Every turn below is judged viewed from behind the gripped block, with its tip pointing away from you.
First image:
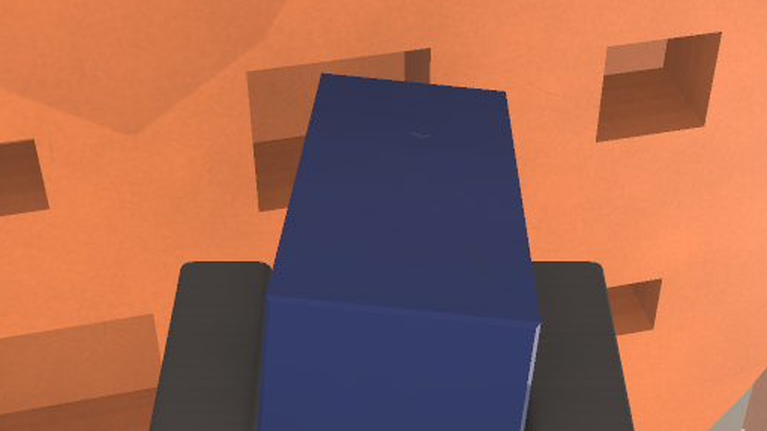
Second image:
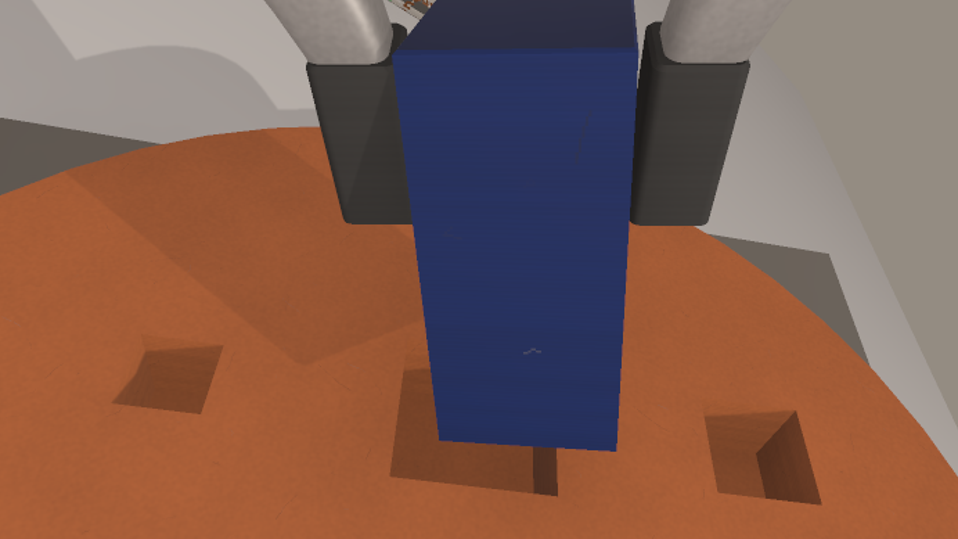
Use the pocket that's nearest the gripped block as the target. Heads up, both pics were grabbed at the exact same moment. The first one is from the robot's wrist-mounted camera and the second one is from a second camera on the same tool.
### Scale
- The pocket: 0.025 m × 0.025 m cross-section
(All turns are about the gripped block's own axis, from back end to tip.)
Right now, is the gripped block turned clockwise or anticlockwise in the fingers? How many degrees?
5 degrees clockwise
